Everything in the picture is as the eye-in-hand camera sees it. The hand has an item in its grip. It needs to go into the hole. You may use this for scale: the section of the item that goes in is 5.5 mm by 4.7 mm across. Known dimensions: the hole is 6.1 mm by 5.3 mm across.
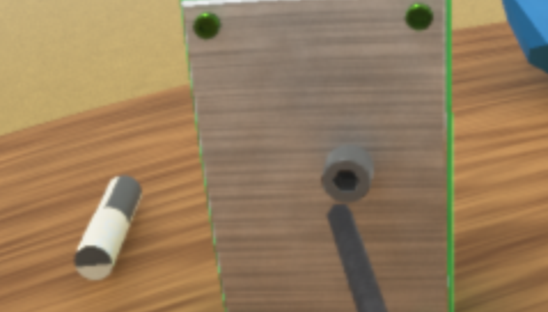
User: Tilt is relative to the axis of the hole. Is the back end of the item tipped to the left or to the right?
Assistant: right

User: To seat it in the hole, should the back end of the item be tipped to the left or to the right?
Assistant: left

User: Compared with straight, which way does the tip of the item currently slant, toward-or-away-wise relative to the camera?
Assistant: Toward the camera

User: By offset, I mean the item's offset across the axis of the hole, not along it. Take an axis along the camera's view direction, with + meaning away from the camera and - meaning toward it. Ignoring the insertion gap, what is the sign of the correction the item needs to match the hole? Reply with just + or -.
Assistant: -
